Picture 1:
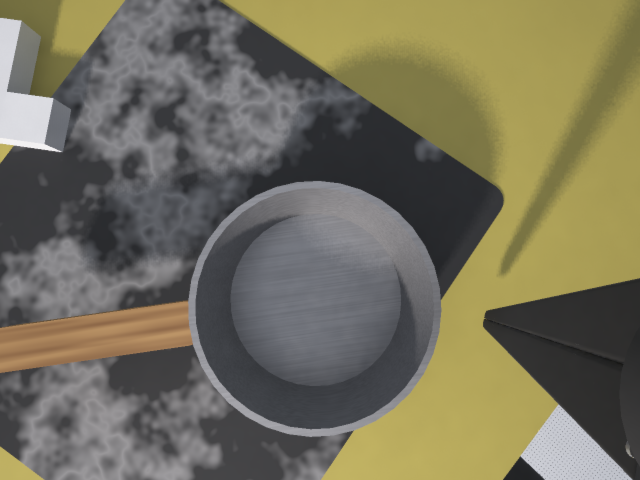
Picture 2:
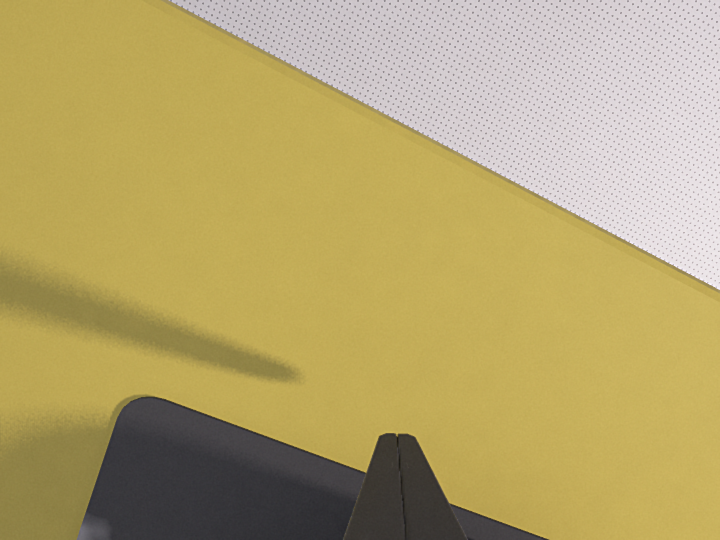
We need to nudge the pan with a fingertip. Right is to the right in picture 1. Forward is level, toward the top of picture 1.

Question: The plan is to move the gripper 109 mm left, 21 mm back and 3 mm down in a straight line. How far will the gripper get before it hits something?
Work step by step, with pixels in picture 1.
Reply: Path of the gripper's tip: [487, 319] to [296, 355]
Height above the table: 14 mm to 11 mm
After 36 mm, a finger hits the pan at [438, 331].
Answer: About 36 mm
